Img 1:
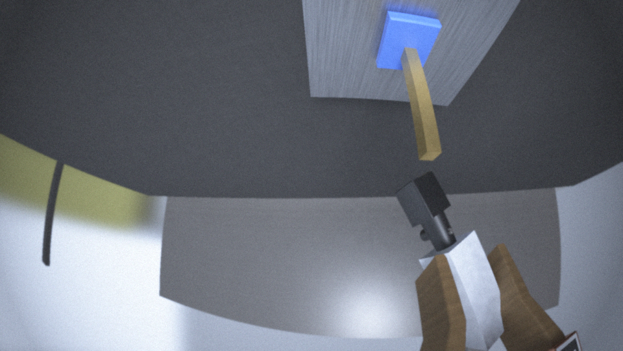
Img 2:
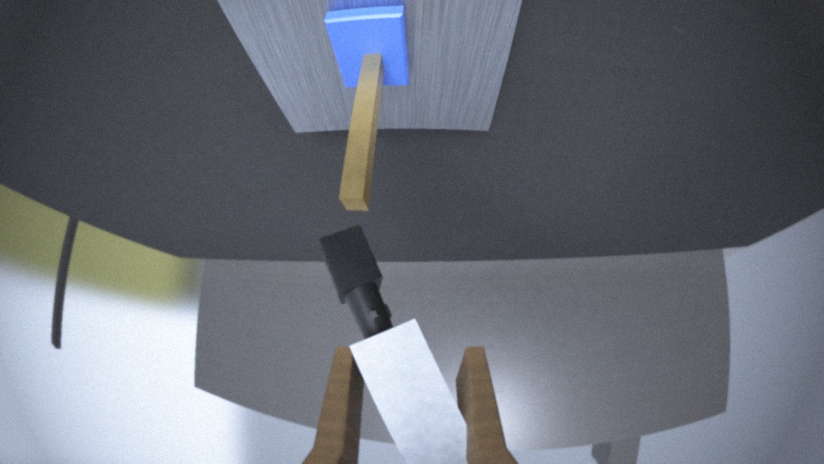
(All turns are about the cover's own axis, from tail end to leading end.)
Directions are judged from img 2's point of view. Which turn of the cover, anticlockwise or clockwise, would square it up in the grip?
anticlockwise
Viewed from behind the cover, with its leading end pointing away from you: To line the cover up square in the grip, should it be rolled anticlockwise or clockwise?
anticlockwise
